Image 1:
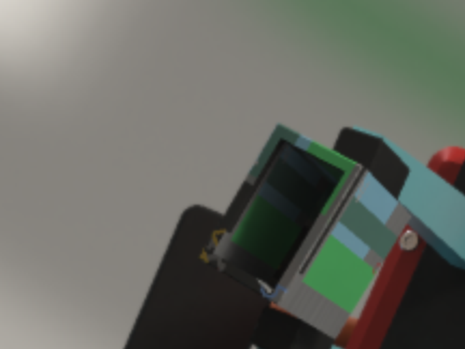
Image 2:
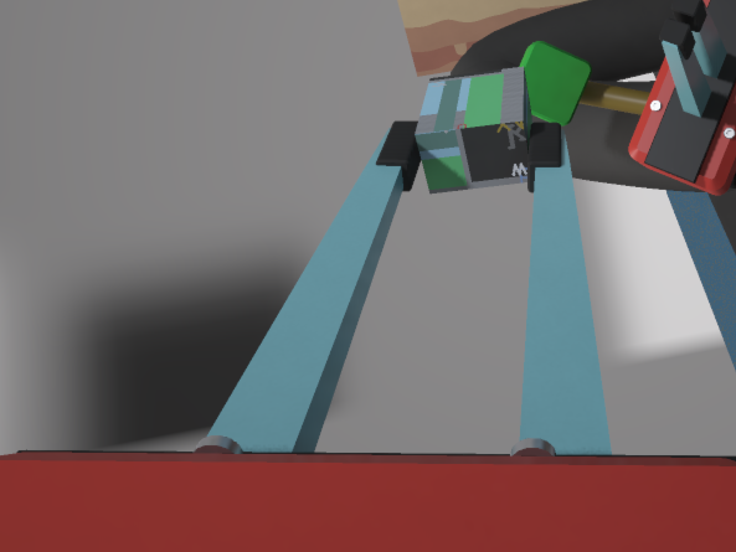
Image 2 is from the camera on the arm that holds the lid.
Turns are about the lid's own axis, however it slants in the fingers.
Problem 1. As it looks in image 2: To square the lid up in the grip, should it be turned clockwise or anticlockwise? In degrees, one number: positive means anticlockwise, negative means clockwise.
-8

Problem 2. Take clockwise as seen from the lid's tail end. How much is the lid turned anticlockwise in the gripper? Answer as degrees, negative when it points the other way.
8

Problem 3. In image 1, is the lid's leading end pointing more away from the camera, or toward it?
Toward

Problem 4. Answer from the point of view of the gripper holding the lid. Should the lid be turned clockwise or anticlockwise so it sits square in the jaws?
Clockwise
